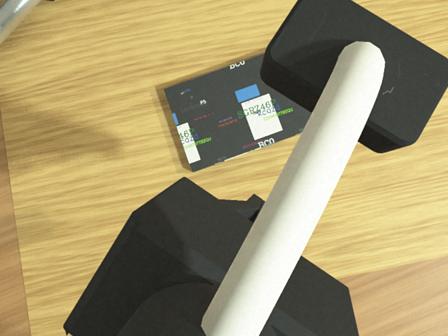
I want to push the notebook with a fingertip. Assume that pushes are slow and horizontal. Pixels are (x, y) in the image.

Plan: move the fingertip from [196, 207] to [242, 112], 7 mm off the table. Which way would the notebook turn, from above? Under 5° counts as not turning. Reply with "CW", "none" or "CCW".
CW
